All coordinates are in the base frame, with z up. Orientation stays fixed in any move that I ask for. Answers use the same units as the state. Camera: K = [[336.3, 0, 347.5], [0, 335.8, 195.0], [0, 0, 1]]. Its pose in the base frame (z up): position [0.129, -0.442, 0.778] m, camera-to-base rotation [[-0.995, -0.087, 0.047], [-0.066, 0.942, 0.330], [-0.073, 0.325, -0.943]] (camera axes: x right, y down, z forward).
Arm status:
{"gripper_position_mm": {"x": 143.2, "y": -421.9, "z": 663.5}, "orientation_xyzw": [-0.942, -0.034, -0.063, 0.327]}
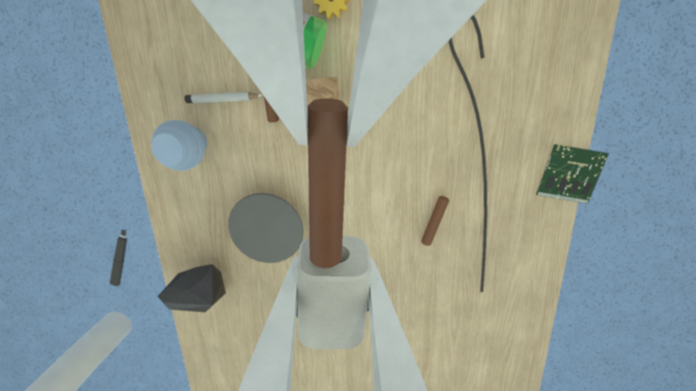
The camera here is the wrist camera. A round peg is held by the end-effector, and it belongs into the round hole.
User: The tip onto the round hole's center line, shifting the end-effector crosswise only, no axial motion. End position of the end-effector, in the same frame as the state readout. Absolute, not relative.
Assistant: {"x": 140.7, "y": -423.1, "z": 655.8}

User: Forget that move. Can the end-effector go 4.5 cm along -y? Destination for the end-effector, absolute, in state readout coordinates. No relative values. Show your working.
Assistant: Now at {"x": 143.2, "y": -421.9, "z": 663.5}
Move by {"x": 0.0, "y": -45.0, "z": 0.0}
x: 143.2 + 0.0 = 143.2
y: -421.9 - 45.0 = -466.9
z: 663.5 + 0.0 = 663.5
So: {"x": 143.2, "y": -466.9, "z": 663.5}
